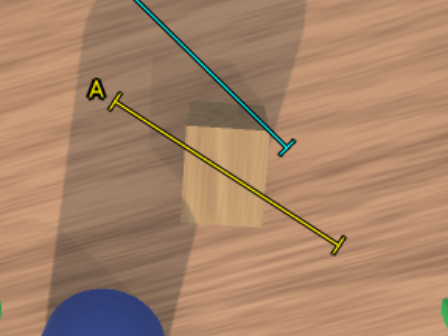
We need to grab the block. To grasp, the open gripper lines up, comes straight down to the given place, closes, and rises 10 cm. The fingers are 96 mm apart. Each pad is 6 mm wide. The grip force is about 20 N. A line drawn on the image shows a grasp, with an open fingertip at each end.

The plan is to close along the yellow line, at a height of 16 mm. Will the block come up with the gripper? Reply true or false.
true
